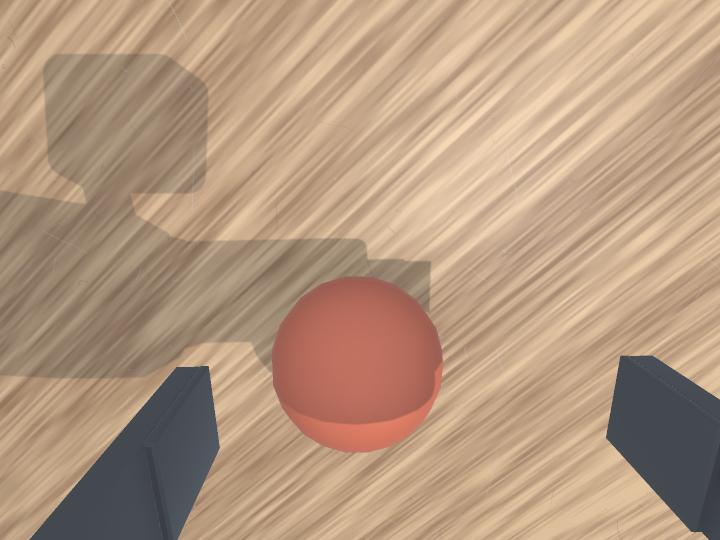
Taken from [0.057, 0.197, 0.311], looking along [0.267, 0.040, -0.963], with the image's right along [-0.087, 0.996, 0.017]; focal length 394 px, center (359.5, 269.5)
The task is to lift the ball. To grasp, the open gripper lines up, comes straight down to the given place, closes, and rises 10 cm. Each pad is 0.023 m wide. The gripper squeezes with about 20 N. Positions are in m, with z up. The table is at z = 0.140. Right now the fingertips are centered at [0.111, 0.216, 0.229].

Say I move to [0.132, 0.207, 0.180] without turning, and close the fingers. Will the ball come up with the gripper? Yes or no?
Yes

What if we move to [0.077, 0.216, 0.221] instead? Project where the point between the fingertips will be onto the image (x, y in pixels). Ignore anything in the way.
[427, 255]

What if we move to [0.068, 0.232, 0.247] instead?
[555, 246]

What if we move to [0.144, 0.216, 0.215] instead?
[393, 468]
